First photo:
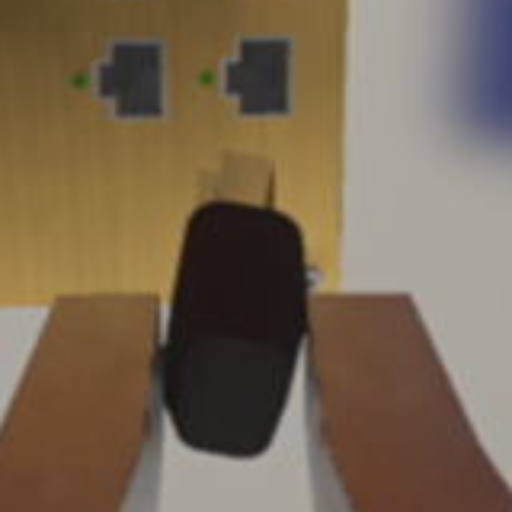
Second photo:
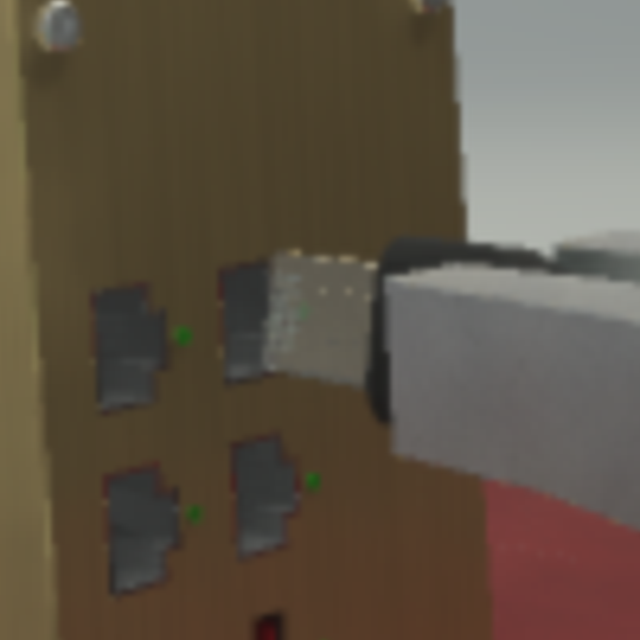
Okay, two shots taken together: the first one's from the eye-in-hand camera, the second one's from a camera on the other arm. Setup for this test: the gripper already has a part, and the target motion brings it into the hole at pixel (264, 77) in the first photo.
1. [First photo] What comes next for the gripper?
Tilt the part's tail end 3.3 degrees right and 2.6 degrees to the far side, pivoting on its leading end. Twist it 11.1 degrees counterclockwise, as seen from its tail end. Shift the part 4.9 mm right and 4.8 mm to the near side. Then push it straight in.
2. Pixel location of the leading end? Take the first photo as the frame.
[239, 193]
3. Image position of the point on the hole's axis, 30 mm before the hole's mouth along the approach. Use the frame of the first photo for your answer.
[282, 205]
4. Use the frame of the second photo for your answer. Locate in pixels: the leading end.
[288, 311]
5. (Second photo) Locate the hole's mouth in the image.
[123, 347]
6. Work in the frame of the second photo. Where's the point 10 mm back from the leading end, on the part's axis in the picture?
[367, 323]
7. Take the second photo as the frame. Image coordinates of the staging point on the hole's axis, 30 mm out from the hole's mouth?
[330, 381]
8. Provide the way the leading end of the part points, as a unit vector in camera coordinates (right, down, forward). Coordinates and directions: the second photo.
[-0.62, -0.01, 0.79]
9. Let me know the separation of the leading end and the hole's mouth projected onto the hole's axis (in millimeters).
20.4 mm
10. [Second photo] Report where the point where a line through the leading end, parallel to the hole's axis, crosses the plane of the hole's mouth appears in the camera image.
[151, 293]
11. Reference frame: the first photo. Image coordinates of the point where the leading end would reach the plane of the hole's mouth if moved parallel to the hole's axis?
[233, 109]
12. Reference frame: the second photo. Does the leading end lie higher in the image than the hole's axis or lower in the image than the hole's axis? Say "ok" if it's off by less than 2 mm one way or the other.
higher
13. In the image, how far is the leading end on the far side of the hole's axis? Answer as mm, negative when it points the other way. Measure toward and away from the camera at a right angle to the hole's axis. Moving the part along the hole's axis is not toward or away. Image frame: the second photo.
3.1
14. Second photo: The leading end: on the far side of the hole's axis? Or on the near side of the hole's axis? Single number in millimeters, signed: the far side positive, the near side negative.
3.1
